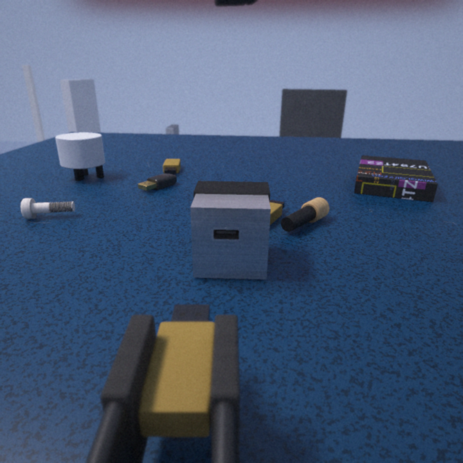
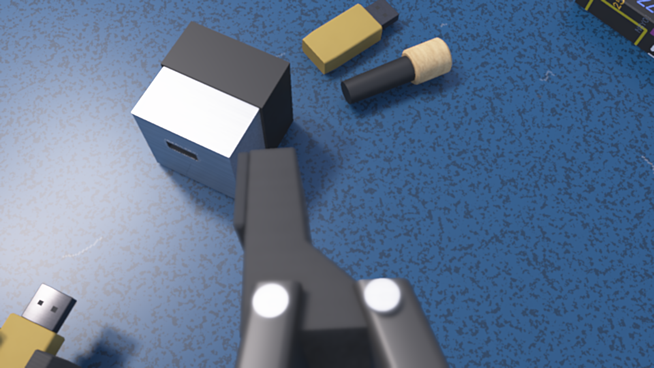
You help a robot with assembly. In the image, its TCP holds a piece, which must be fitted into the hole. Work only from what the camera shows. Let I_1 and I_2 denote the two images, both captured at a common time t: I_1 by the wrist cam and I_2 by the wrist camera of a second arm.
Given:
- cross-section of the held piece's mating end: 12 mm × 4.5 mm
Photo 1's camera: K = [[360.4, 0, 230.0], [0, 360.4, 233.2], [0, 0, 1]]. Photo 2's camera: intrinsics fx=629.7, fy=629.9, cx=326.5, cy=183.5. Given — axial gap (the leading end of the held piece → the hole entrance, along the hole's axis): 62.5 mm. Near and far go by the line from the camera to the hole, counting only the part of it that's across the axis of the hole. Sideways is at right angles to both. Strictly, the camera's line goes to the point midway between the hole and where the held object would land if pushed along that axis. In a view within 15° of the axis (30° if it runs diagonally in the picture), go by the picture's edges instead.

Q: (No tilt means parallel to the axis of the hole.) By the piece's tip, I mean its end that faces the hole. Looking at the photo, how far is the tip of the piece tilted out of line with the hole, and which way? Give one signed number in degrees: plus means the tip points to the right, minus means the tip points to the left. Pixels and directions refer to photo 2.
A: -2°
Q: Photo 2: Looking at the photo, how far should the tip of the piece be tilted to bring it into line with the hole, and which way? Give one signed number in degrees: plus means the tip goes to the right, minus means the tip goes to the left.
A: 2°
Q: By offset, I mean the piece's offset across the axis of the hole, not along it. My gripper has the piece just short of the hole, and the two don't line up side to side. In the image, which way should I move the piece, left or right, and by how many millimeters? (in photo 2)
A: Right, 8.0 mm
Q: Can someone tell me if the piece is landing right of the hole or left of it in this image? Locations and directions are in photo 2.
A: It's landing left of it.
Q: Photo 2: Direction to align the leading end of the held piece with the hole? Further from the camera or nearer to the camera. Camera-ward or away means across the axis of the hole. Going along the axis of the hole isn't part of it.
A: nearer
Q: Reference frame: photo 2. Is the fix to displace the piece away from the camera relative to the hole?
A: No
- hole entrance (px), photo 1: x=226, y=234
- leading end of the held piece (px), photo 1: x=192, y=309
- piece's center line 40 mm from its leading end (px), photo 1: x=176, y=410
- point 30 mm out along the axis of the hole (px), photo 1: x=223, y=263
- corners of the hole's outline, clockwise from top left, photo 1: x=213, y=229, x=239, y=229, x=238, y=239, x=213, y=239
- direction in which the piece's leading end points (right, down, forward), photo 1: [0.00, -0.43, 0.90]
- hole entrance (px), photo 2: x=182, y=150
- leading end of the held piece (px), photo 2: x=59, y=291
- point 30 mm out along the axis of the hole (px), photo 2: x=136, y=220
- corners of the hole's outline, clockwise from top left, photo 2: x=165, y=140, x=196, y=154, x=198, y=161, x=168, y=147
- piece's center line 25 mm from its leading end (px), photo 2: x=15, y=363
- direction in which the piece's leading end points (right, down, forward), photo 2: [0.41, -0.84, 0.36]
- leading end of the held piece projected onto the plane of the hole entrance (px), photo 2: x=161, y=141
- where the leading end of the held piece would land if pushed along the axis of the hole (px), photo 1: x=208, y=234
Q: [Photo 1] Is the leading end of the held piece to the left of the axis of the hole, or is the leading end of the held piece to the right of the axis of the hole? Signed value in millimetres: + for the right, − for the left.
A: -8.7
